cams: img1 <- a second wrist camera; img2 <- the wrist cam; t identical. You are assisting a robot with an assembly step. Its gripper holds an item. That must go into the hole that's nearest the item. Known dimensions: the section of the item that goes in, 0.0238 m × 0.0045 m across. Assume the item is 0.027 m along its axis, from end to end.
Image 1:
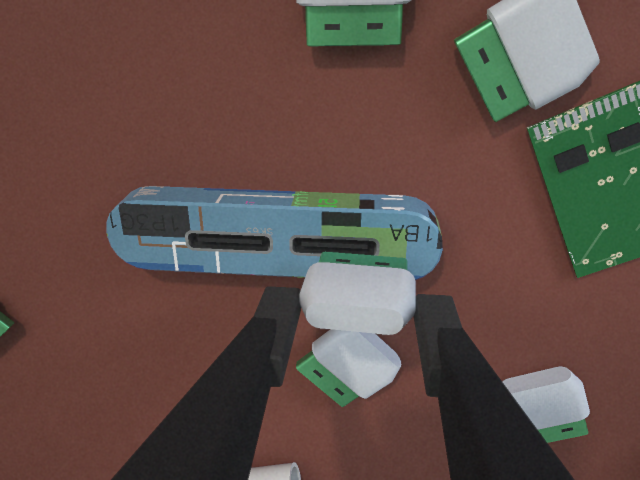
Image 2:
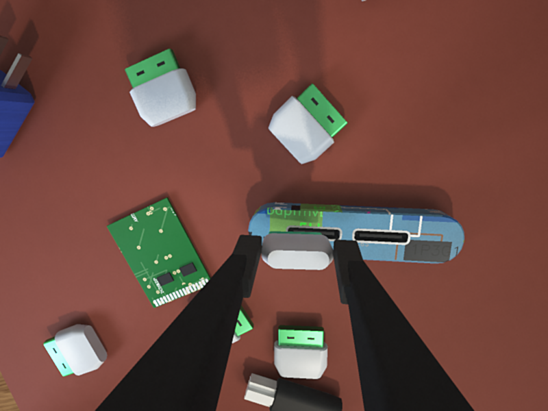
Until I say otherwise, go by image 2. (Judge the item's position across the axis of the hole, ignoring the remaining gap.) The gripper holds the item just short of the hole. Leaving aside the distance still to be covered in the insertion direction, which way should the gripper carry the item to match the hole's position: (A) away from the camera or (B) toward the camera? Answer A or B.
A

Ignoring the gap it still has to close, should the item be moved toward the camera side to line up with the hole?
No

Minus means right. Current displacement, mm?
9 mm

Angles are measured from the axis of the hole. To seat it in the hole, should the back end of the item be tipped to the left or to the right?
left

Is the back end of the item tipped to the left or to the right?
right

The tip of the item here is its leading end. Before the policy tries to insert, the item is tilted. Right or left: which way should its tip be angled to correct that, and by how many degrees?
Right, 4 degrees
